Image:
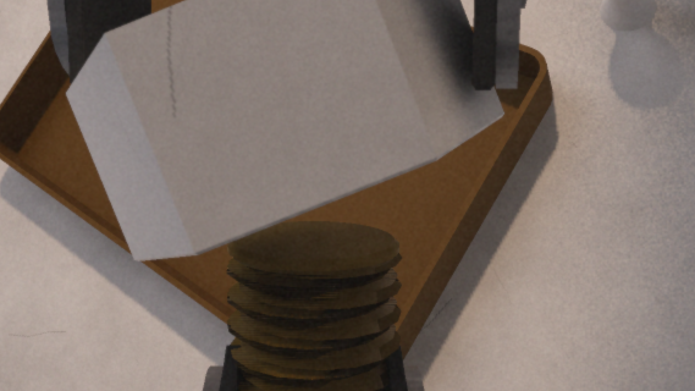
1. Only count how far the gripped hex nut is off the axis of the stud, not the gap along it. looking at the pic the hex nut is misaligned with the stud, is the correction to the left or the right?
to the left
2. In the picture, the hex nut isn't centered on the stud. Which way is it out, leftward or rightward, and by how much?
Rightward, 1 mm
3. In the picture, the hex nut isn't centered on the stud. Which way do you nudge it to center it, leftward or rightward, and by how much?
Leftward, 1 mm
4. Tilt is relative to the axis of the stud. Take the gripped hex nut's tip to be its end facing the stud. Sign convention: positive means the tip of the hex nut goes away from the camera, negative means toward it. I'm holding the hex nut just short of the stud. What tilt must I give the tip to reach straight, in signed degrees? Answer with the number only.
5
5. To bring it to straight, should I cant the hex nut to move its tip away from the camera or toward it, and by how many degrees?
Tip away from the camera, 5°
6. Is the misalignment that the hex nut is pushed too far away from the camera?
No
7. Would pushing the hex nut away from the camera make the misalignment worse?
No
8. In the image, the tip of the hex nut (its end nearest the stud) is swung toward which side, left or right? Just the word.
right
